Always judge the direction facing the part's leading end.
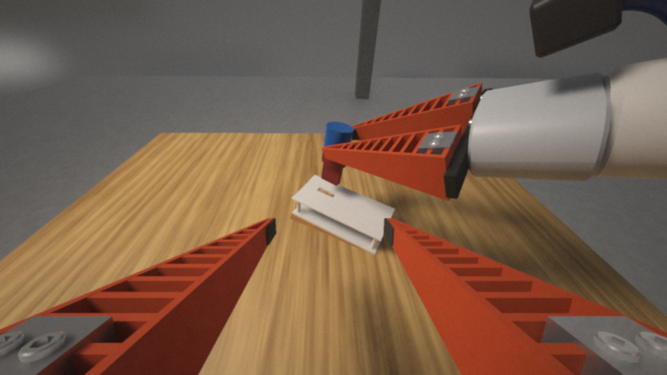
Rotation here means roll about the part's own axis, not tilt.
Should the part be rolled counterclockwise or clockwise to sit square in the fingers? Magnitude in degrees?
1° clockwise

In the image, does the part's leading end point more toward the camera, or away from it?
away
